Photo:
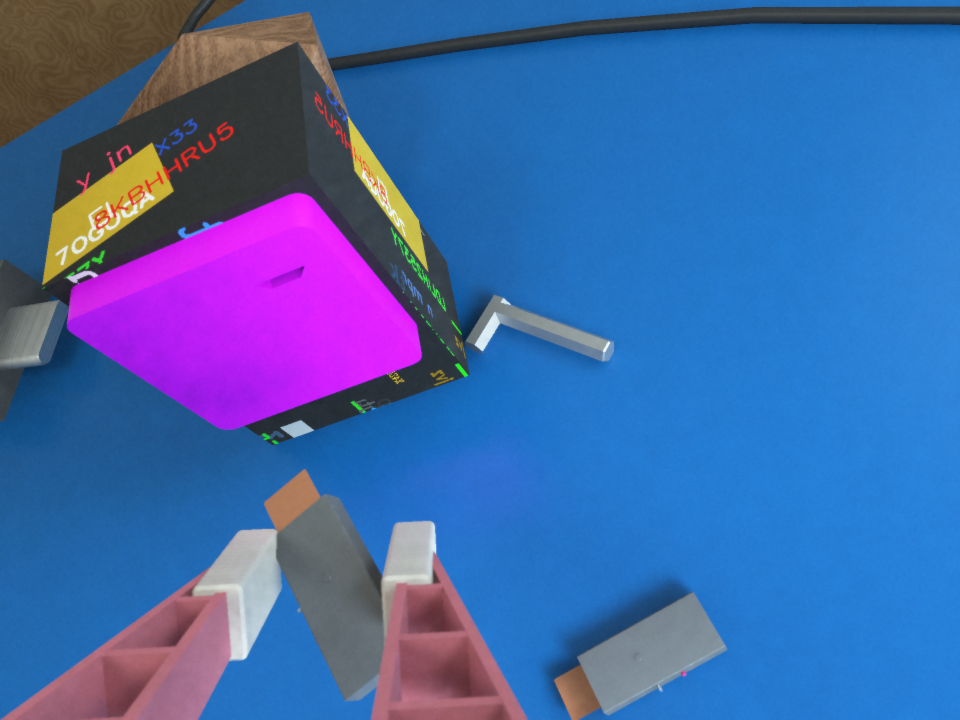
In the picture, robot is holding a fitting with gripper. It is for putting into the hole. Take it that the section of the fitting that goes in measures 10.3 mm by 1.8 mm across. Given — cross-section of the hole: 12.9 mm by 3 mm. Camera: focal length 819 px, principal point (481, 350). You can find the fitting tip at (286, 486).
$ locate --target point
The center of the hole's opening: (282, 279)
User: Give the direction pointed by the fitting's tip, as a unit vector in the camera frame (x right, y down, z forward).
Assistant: [-0.52, -0.70, 0.49]
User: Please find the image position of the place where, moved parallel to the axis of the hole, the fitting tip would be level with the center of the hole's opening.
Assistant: (275, 271)
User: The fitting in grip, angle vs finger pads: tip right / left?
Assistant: left
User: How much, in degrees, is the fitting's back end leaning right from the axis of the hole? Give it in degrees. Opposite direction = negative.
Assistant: 20
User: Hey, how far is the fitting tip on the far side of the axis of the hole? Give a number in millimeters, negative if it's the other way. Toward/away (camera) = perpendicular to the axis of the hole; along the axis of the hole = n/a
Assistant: -3
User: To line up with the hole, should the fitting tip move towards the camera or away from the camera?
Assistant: away
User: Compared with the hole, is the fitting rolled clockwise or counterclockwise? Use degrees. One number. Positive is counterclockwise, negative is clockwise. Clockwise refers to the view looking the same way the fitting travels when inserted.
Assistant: 5
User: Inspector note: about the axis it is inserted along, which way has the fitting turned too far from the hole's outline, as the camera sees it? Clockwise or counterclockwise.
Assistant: counterclockwise
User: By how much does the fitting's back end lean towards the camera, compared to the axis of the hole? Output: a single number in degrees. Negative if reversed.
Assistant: 5
